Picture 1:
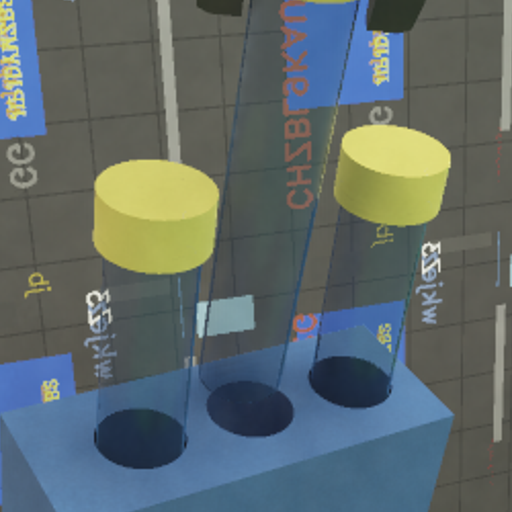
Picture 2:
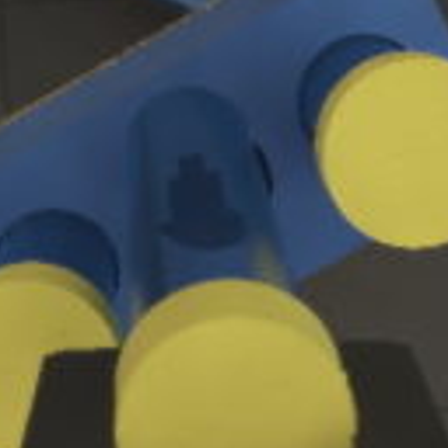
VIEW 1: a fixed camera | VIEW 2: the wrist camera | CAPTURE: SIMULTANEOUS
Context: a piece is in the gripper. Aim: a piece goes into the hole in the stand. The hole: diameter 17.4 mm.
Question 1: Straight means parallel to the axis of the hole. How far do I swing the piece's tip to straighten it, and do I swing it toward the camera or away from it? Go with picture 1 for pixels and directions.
6°, toward the camera
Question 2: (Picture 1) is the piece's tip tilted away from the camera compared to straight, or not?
yes
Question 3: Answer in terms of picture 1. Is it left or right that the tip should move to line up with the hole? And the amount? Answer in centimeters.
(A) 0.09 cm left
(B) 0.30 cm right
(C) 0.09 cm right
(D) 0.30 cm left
B
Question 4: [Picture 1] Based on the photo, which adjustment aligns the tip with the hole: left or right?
right
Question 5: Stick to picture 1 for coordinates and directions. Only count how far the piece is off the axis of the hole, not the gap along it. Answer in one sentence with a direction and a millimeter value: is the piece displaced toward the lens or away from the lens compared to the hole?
It is displaced 5.6 mm away from the lens.
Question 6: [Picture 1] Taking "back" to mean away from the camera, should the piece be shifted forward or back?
forward
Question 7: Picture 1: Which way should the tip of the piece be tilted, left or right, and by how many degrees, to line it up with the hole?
Right, 2 degrees
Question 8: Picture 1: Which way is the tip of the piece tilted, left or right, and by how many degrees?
Left, 2 degrees
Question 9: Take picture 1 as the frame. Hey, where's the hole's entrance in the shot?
(250, 408)
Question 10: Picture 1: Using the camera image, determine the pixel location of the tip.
(239, 376)
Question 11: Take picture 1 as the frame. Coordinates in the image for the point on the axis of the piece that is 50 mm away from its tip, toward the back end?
(275, 167)
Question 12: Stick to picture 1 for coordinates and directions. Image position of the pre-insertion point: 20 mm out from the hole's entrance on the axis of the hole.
(261, 325)
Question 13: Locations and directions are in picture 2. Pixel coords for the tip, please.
(188, 147)
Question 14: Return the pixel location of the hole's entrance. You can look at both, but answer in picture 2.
(207, 187)
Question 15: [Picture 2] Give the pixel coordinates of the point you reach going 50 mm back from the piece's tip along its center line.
(208, 263)
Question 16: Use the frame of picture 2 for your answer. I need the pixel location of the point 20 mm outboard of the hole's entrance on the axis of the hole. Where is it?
(211, 212)
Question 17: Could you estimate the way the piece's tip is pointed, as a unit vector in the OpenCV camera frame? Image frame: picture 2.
[-0.08, -0.39, 0.92]
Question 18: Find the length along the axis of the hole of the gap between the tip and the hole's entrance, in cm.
0.31 cm
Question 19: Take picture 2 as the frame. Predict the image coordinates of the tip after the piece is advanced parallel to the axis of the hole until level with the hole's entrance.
(188, 144)
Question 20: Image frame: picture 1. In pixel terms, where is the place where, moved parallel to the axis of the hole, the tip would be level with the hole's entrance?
(237, 389)
